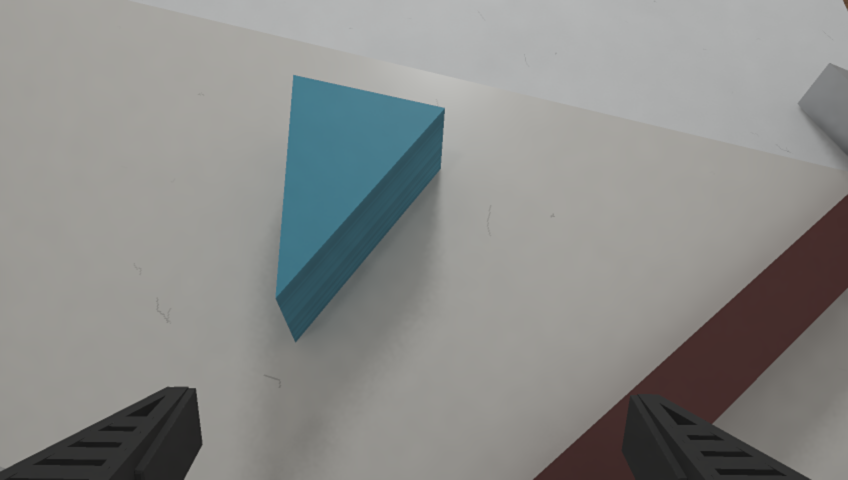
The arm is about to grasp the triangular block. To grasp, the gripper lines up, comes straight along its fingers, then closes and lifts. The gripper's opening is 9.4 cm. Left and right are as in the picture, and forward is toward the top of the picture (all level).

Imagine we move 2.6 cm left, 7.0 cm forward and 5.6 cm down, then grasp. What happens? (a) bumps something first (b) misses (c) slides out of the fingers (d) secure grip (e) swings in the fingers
d

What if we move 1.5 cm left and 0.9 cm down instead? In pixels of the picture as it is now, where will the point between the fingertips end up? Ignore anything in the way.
(349, 428)

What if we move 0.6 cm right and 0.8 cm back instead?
(440, 455)
